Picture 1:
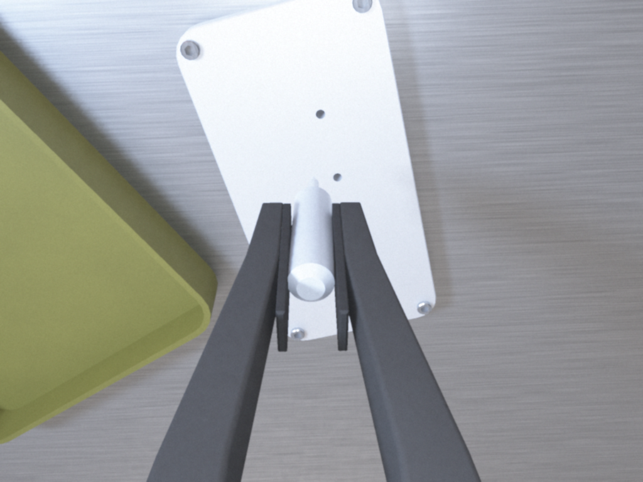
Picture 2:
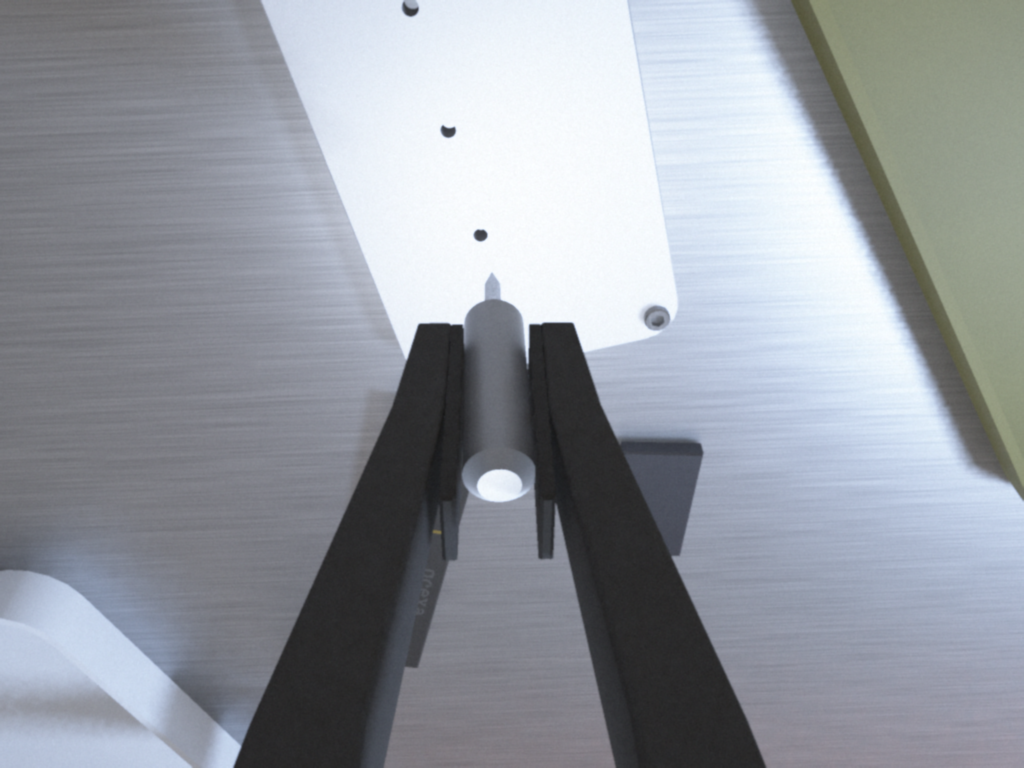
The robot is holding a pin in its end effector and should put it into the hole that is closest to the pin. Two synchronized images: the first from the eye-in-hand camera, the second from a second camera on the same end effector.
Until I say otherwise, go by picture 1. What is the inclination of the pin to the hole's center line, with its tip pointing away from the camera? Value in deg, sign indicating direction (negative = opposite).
1

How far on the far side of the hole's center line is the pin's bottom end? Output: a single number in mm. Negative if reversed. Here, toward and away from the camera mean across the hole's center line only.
8

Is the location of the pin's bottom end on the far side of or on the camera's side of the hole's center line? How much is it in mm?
8 mm to the far side

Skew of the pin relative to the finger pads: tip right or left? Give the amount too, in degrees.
1° right

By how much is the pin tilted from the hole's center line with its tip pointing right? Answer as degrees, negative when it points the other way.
1

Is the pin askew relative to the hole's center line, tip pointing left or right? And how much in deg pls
1° right
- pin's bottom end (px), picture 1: (313, 176)
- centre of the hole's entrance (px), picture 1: (320, 114)
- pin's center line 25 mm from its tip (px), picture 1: (312, 219)
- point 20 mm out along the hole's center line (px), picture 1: (321, 138)
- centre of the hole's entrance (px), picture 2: (480, 235)
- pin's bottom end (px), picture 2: (491, 272)
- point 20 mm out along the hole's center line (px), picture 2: (479, 283)
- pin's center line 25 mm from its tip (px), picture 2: (495, 356)
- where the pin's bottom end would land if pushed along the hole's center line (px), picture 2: (491, 201)
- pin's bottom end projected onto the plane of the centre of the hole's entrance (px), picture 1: (313, 136)
